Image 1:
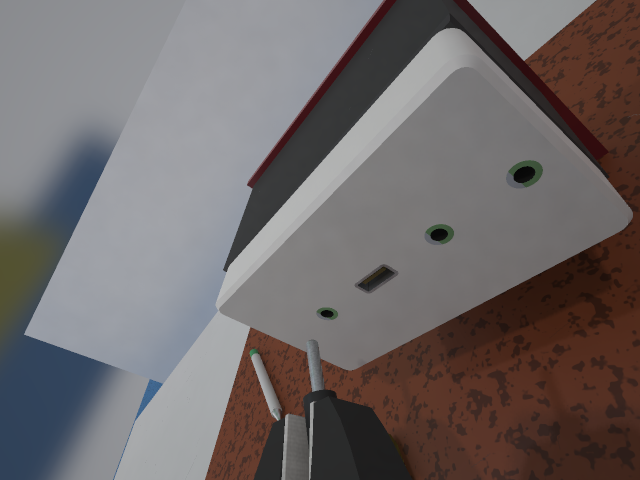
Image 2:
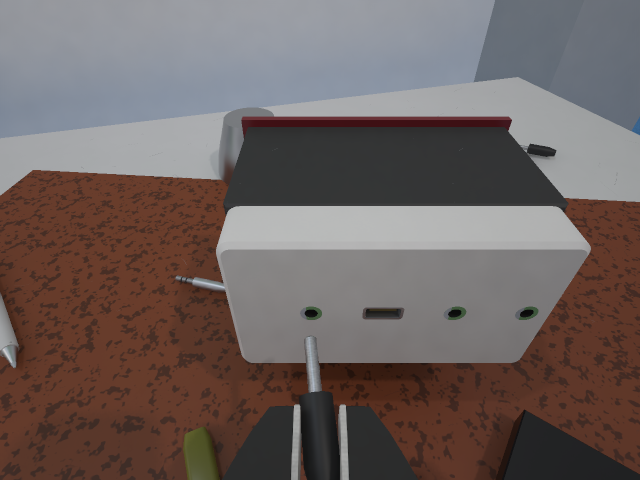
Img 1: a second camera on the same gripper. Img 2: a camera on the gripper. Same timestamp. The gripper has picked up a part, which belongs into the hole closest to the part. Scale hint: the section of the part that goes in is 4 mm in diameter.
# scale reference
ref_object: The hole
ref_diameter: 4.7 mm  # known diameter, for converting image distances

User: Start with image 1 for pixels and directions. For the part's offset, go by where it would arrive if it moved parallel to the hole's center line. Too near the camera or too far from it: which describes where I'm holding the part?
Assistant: Too near the camera.
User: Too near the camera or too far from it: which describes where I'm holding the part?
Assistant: Too near the camera.
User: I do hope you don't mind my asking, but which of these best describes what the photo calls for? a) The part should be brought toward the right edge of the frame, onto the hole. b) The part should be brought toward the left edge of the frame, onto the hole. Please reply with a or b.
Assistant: a
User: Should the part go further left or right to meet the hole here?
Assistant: right
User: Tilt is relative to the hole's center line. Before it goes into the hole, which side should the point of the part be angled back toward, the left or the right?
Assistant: It should be angled back toward the right.
